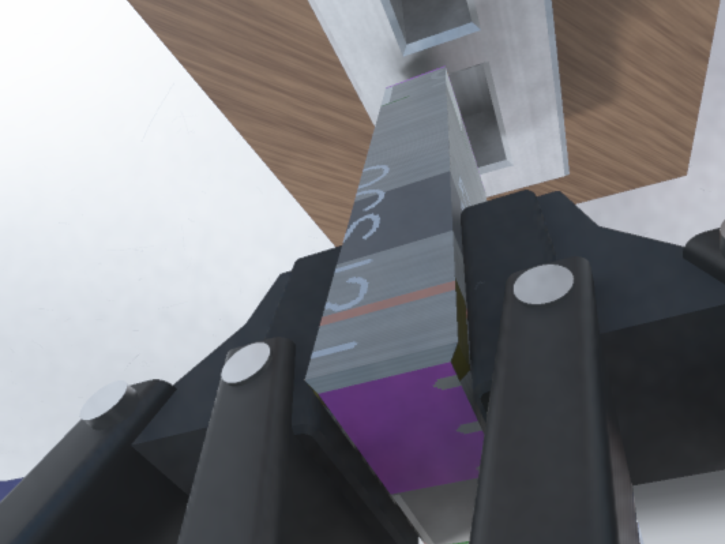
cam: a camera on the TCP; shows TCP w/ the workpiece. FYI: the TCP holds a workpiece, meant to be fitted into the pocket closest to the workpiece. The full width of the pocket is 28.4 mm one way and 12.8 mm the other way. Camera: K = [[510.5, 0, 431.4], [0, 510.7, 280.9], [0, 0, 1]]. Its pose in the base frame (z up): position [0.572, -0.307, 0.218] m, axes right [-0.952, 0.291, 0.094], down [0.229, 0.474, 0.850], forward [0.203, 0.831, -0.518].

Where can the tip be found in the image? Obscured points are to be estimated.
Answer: (438, 141)
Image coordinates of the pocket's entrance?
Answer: (468, 129)
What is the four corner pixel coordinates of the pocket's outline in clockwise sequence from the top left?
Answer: (422, 87), (483, 68), (507, 163), (457, 177)
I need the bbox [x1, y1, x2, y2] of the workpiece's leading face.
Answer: [391, 70, 480, 201]
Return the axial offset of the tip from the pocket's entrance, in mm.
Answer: 7.6 mm
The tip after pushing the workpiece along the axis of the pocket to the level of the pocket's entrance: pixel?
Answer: (435, 116)
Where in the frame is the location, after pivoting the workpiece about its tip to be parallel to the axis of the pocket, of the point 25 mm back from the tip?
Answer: (452, 237)
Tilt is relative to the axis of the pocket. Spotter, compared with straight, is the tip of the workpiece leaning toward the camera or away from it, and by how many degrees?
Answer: Away from the camera, 23°
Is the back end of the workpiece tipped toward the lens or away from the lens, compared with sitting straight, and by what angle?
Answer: Toward the lens, 23°
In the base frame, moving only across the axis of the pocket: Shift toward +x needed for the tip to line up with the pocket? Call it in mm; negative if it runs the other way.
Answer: -6.1
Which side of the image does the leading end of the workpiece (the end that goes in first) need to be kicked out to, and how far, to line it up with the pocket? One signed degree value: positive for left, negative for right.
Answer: 2°
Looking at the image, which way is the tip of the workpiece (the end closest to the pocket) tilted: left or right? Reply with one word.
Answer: right
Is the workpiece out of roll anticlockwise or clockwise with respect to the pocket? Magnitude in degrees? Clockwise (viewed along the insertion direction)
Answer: Anticlockwise, 1°
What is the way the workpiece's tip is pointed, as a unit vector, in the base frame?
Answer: [0.02, 0.39, -0.92]
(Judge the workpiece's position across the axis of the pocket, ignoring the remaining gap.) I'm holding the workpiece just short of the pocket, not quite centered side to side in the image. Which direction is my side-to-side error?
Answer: Leftward.
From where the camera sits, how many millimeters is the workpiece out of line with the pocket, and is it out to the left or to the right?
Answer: 6.8 mm, to the left
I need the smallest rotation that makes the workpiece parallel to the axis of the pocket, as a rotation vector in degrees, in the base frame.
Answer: [-23, 1, 0]
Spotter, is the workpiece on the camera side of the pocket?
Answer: Yes
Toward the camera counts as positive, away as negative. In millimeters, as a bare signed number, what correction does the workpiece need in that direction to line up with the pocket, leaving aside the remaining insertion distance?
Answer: -5.5
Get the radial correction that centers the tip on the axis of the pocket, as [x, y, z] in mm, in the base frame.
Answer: [-6.1, 6.3, 0.0]
